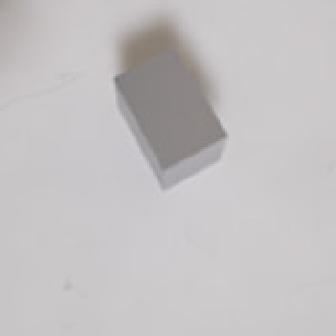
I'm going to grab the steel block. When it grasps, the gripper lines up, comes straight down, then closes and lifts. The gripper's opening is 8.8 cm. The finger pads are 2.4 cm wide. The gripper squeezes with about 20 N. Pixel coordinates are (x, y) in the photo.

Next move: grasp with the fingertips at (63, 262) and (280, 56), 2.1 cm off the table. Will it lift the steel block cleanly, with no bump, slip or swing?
Yes.
